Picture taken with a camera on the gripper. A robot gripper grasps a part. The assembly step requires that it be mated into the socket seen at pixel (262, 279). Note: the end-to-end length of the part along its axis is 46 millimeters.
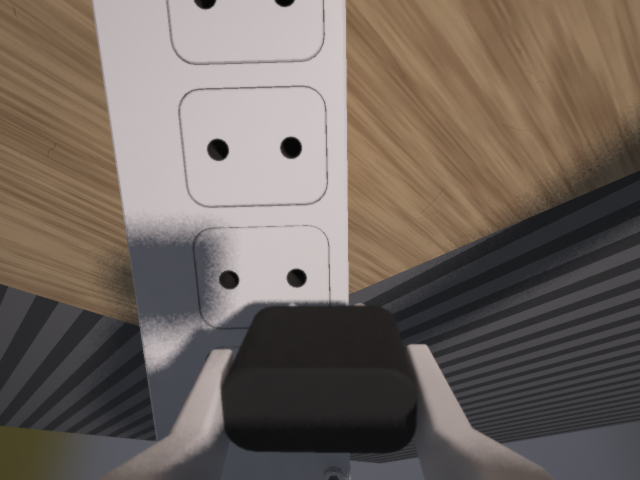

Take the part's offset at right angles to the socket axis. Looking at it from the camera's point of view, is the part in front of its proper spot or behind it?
behind

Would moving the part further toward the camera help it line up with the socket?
Yes

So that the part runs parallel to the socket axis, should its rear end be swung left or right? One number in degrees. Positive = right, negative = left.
2.9

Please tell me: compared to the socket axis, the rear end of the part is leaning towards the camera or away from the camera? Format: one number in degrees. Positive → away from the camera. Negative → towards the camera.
0.6
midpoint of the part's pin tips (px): (326, 309)
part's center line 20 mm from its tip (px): (323, 344)
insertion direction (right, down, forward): [0.00, -0.25, 0.97]

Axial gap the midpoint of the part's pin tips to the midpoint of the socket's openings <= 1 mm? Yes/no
yes
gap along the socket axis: 1 mm
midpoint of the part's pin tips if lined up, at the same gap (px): (262, 279)
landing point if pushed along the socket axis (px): (326, 308)
